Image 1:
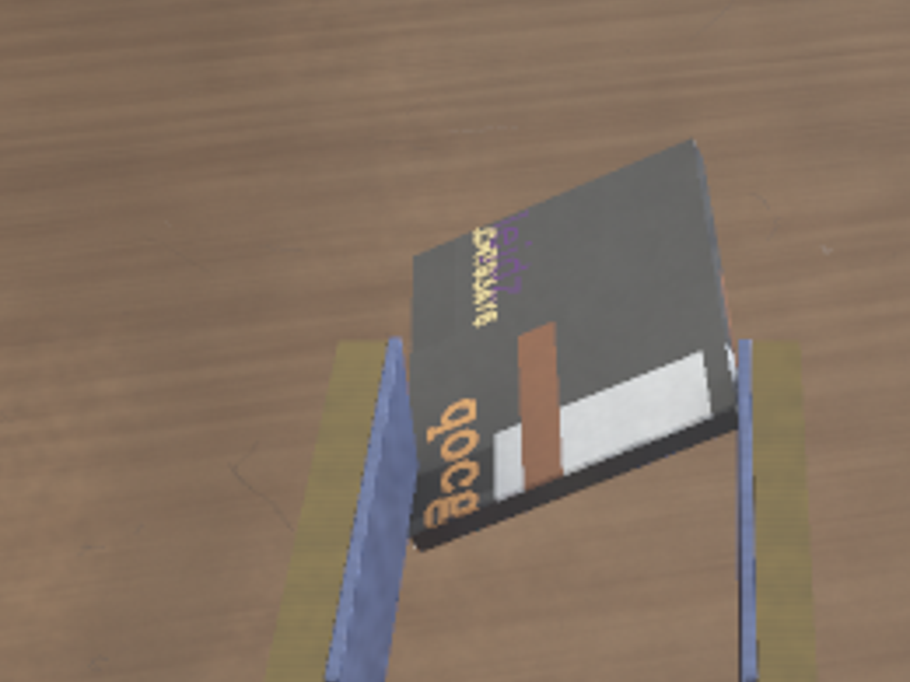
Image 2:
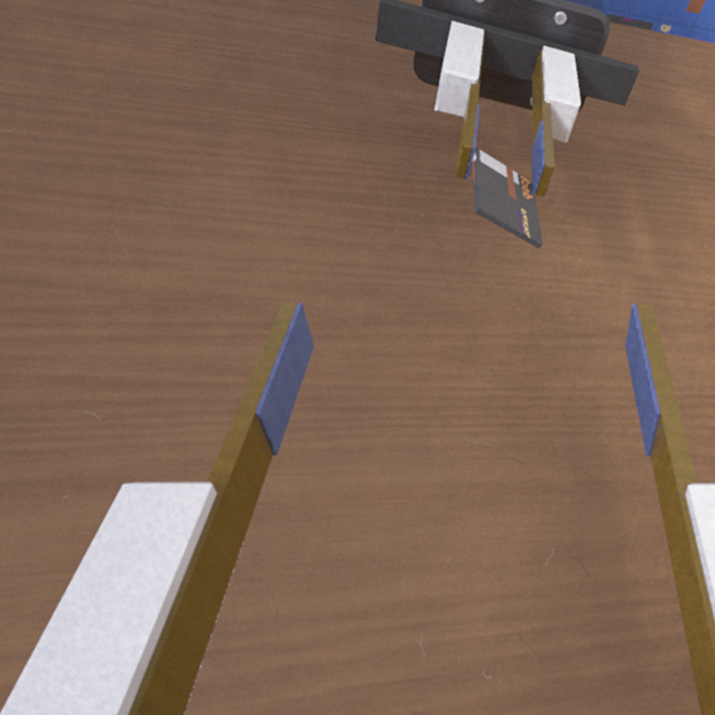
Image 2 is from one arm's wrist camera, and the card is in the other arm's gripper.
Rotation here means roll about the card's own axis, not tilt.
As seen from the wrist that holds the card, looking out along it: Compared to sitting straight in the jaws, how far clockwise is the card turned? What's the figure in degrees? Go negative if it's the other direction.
-23.5

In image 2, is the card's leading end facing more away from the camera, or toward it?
toward
